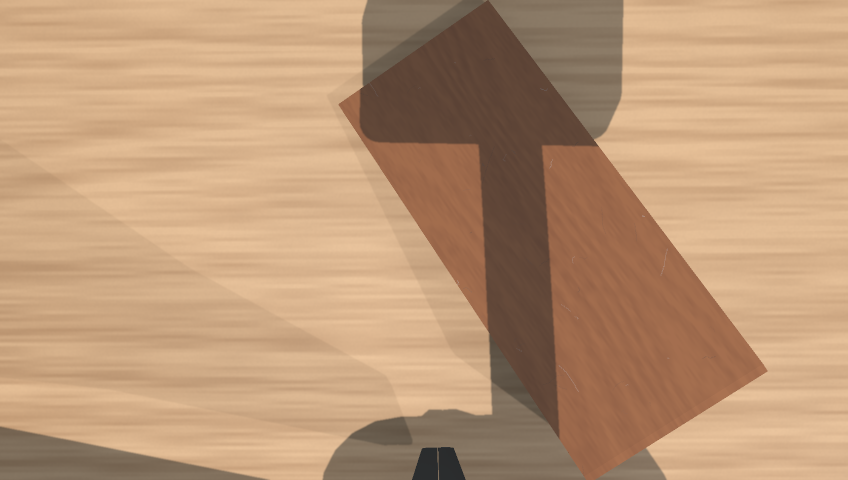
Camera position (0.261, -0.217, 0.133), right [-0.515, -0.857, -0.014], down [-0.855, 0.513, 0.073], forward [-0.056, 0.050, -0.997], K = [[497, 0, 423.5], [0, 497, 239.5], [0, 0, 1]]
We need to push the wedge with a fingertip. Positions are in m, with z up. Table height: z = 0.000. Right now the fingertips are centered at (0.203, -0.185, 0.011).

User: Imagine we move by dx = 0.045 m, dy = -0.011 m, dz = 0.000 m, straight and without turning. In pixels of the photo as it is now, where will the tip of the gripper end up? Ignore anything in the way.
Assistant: (383, 292)

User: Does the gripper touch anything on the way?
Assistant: No
